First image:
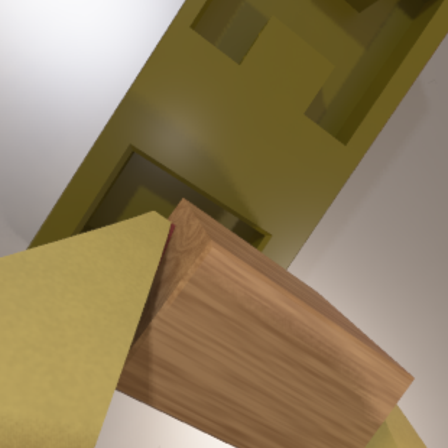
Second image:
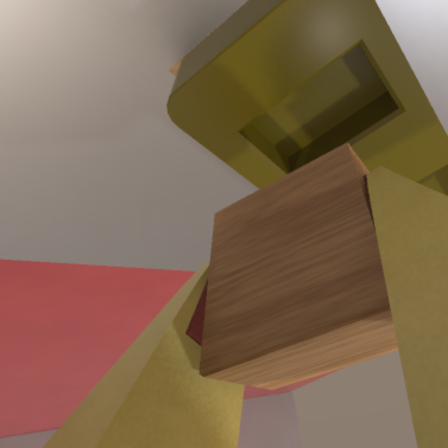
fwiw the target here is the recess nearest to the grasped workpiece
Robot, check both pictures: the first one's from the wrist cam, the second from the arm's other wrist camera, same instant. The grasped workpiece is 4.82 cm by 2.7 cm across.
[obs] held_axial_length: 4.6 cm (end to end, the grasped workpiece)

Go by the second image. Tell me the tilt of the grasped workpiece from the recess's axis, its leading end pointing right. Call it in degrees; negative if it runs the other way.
2
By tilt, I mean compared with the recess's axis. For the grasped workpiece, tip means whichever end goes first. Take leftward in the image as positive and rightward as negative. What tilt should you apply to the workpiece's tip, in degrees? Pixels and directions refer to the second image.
2°
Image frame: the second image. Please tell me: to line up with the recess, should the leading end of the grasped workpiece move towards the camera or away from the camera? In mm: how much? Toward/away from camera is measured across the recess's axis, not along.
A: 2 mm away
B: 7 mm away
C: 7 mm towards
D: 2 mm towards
C
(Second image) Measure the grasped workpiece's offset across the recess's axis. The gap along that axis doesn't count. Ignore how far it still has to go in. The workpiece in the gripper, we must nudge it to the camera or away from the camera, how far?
To the camera, 7 mm.
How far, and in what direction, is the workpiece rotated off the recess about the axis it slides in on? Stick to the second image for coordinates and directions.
3 degrees clockwise
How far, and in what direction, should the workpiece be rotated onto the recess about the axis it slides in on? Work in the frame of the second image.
3 degrees counterclockwise
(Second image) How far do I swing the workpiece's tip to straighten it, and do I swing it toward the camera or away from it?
4°, away from the camera
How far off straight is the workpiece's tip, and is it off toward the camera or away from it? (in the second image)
4°, toward the camera
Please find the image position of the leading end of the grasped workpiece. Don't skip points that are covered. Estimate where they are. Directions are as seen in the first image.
(225, 287)
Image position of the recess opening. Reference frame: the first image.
(176, 235)
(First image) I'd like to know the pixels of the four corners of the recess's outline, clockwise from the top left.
(131, 150), (266, 236), (216, 311), (77, 234)
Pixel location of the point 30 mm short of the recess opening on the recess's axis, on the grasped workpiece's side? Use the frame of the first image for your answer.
(177, 262)
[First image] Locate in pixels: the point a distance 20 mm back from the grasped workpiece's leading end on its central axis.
(242, 317)
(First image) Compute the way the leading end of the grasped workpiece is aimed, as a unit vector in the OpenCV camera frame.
[-0.26, -0.19, 0.95]
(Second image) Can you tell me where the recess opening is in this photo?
(321, 122)
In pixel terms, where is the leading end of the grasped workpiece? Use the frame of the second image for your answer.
(300, 200)
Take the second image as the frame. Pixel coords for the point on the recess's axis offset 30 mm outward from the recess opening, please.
(338, 175)
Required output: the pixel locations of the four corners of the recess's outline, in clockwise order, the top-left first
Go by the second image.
(238, 134), (360, 45), (400, 110), (291, 180)
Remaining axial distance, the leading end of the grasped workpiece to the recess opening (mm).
30 mm
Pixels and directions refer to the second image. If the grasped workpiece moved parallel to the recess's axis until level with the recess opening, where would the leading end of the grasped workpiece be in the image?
(291, 145)
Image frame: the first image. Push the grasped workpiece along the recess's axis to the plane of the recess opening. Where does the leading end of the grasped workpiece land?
(215, 256)
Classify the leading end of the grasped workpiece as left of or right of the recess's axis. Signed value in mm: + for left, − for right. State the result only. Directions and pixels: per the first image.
-11
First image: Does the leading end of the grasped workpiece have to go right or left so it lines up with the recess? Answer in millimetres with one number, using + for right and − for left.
-11
